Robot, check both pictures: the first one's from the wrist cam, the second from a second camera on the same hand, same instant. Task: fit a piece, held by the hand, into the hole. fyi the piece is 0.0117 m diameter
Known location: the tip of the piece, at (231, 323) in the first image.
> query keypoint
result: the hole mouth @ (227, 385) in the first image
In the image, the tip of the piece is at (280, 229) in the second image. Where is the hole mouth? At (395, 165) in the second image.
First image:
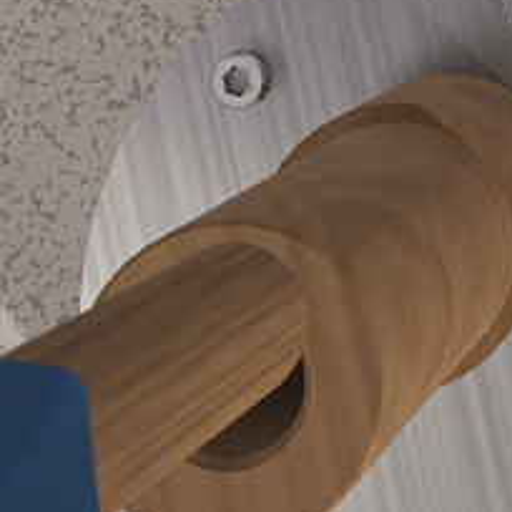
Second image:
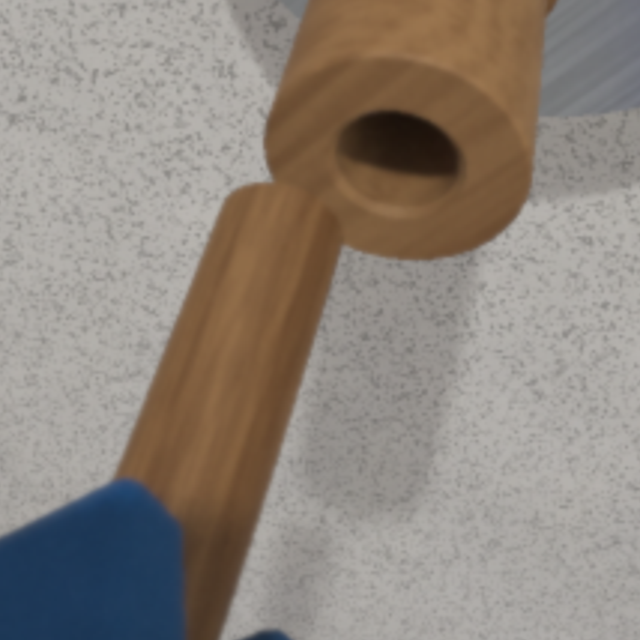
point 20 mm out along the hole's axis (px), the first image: (92, 496)
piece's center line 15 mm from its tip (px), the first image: (125, 391)
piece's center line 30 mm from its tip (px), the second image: (185, 502)
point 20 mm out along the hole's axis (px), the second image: (360, 320)
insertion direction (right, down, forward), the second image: [0.29, -0.73, 0.62]
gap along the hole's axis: 9.6 mm
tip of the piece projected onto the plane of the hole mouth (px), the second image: (301, 161)
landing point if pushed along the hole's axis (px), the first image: (284, 283)

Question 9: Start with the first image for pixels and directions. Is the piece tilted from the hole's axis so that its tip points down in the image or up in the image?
down

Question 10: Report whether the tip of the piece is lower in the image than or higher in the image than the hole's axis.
higher

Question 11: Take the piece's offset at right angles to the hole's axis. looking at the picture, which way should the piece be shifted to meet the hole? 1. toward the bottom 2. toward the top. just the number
1

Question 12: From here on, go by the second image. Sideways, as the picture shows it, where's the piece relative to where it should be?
Too far left
